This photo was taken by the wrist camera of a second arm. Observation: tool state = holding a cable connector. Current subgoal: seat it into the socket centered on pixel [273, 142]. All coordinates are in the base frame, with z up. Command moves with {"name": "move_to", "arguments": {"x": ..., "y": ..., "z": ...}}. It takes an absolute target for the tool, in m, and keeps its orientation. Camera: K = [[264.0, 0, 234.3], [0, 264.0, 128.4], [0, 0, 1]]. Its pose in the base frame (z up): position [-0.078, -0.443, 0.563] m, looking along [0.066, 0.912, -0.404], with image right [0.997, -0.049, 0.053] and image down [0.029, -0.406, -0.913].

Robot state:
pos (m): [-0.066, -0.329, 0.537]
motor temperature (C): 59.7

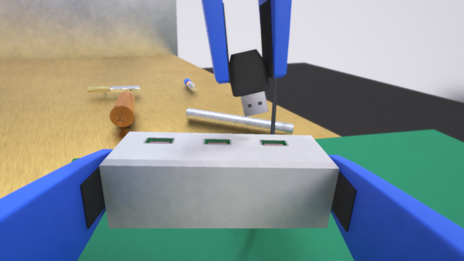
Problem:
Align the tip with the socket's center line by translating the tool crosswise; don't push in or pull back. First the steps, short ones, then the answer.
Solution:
Now at [-0.066, -0.329, 0.537]
Move by [0.008, -0.006, 0.000]
x: -0.066 + 0.008 = -0.058
y: -0.329 - 0.006 = -0.335
z: 0.537 + 0.000 = 0.537
=> {"name": "move_to", "arguments": {"x": -0.058, "y": -0.335, "z": 0.537}}

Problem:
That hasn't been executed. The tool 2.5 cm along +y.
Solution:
{"name": "move_to", "arguments": {"x": -0.066, "y": -0.304, "z": 0.537}}
